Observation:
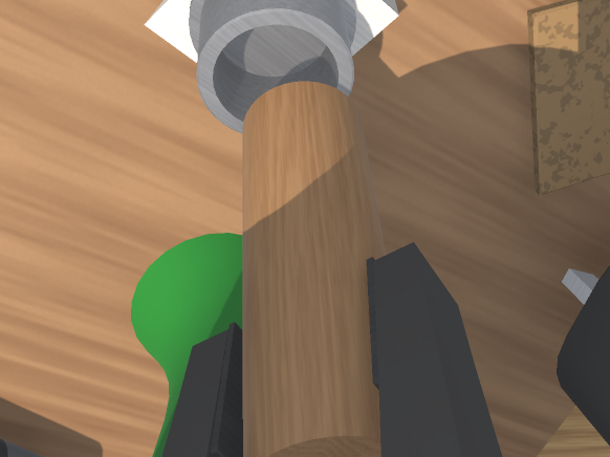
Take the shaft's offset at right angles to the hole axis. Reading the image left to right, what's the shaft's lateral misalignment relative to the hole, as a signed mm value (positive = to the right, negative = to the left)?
+3.7 mm

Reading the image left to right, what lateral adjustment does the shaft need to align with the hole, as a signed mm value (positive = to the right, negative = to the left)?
-3.7 mm

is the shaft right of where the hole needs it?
yes

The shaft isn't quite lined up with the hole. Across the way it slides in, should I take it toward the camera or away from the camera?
toward
